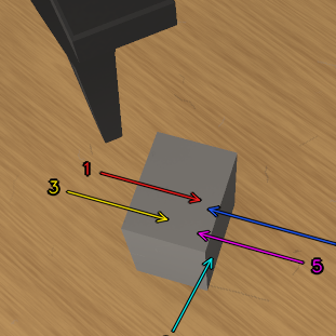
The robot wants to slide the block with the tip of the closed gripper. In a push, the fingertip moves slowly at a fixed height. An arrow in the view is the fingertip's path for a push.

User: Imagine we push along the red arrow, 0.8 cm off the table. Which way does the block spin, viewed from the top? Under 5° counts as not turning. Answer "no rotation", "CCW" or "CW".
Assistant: CW
